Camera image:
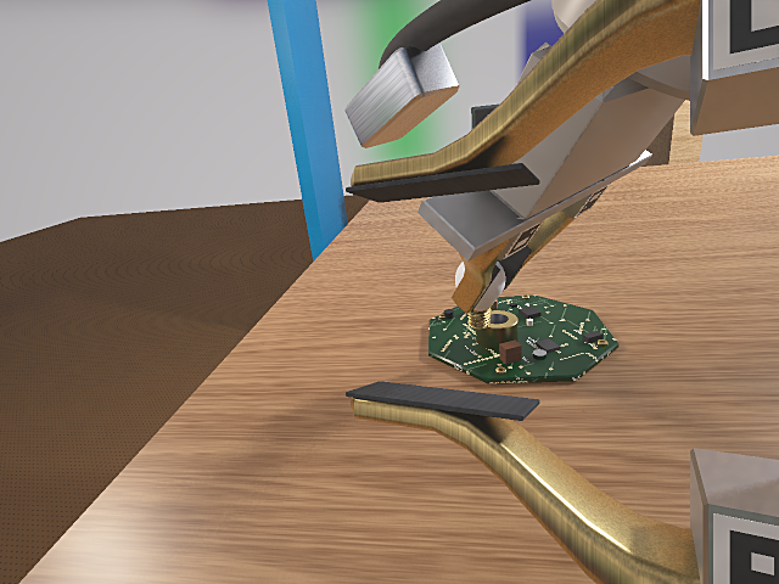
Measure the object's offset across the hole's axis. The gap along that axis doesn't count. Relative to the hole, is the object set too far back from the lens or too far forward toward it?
Too far forward toward the lens, 10 mm.

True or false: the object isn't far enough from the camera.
True

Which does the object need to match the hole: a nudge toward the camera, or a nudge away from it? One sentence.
It needs a nudge away from the camera.

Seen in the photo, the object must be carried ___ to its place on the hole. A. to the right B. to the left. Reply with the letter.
A

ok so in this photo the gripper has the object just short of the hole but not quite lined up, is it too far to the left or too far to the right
too far to the left

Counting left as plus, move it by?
-9 mm

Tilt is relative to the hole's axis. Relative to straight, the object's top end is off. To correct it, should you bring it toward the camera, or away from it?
away

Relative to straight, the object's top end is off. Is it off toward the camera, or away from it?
toward

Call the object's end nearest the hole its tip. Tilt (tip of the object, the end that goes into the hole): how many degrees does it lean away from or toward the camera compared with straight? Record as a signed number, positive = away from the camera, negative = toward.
7°
